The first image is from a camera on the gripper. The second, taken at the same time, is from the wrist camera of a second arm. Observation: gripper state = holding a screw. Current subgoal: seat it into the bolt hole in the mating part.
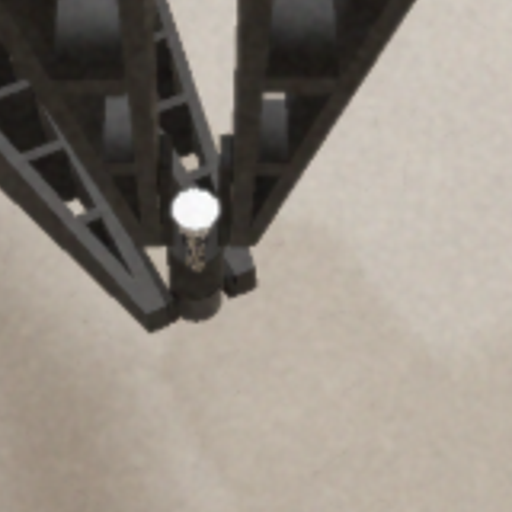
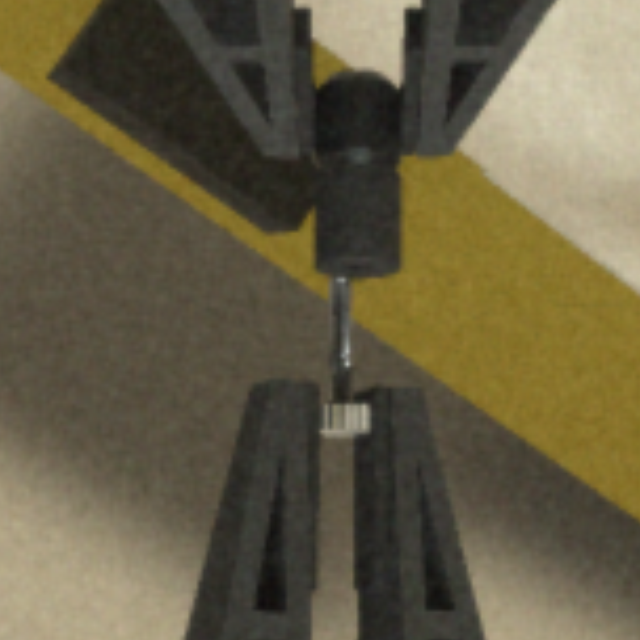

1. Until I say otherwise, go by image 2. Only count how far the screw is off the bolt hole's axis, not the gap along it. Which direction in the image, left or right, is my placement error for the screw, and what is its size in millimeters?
Left, 2.1 mm
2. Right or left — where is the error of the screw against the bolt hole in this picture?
Left
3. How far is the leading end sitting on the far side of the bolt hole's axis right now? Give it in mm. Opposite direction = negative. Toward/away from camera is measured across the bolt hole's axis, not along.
4.6
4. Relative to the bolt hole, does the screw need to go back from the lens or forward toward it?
Forward toward the lens, 4.6 mm.
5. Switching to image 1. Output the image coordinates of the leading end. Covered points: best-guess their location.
(195, 264)
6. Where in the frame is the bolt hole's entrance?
(195, 239)
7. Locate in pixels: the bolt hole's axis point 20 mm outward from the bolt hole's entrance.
(195, 176)
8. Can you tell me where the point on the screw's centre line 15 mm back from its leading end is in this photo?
(195, 218)
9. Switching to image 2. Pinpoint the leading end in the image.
(340, 279)
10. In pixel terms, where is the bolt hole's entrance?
(357, 270)
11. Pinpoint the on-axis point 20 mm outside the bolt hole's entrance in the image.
(357, 444)
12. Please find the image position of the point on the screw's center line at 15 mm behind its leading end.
(339, 406)
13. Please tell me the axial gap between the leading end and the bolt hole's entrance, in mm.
0.2 mm
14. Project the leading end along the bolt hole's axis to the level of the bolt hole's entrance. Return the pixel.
(340, 278)
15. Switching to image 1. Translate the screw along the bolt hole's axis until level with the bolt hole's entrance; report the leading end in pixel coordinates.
(195, 264)
